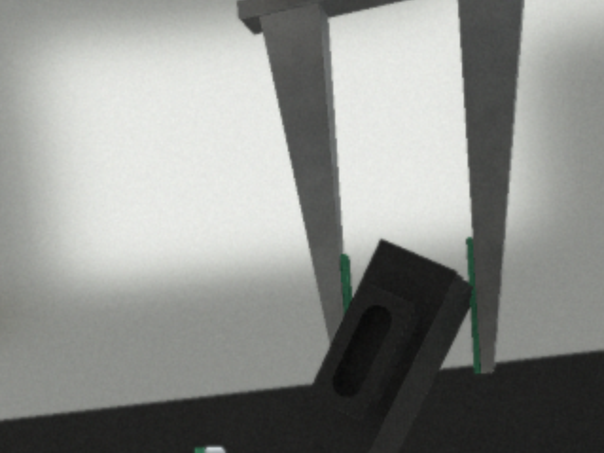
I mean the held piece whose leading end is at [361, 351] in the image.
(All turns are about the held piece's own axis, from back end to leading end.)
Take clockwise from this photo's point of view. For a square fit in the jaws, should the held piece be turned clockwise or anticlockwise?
Anticlockwise
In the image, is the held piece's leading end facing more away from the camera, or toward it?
Toward
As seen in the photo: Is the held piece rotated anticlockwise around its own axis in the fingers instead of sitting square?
No
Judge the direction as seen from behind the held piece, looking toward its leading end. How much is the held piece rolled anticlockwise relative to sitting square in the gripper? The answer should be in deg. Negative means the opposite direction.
30
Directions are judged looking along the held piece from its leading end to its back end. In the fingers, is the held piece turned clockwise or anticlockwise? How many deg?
Clockwise, 30°
